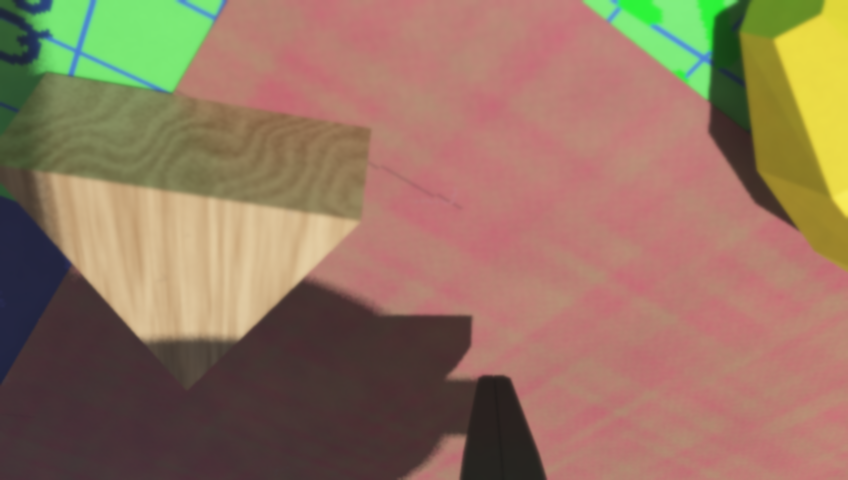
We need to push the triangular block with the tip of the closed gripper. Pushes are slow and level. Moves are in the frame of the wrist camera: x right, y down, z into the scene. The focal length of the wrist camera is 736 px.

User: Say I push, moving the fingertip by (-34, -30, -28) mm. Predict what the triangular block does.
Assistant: It slides, and turns counterclockwise by about 30° (seen from above).

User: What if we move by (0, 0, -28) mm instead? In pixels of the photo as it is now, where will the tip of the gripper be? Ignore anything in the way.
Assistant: (510, 424)

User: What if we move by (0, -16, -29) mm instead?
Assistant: (511, 313)
